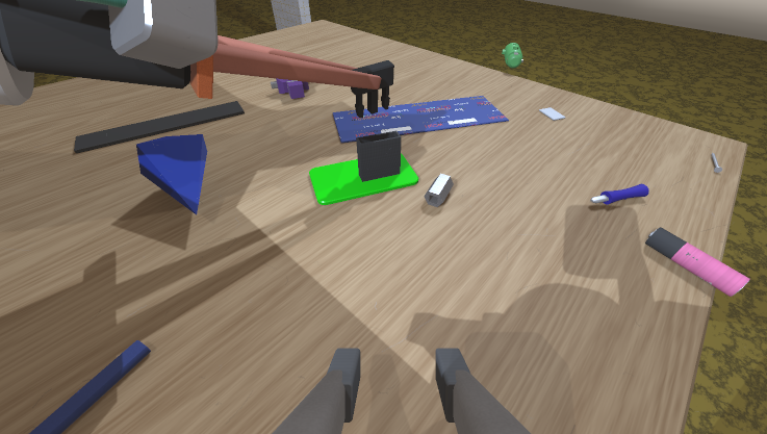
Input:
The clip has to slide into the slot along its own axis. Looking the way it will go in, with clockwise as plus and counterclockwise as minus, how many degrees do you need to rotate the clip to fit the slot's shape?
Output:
+13°

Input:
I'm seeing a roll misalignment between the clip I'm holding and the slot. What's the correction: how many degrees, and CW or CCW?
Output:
13° CW

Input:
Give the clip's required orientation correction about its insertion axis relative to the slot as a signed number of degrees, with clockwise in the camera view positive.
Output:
13°

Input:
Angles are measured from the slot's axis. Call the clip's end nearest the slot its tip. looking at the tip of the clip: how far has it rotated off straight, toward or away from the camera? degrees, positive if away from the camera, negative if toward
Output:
+6°

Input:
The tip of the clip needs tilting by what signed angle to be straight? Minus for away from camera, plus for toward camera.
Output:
+6°

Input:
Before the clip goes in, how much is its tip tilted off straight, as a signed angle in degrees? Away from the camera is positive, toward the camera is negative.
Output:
+6°

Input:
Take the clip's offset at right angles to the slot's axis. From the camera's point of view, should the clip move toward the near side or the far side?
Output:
Toward the near side.

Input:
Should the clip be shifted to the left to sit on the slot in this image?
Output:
No
